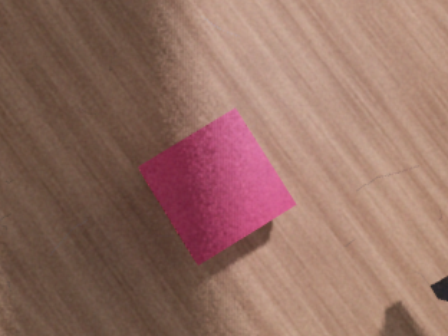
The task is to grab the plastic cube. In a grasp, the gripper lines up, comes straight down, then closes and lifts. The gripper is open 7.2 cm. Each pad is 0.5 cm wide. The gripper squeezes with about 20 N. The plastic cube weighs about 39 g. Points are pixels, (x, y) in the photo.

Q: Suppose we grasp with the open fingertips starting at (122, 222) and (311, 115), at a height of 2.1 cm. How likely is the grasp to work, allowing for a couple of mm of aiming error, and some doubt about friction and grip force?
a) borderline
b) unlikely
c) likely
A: c
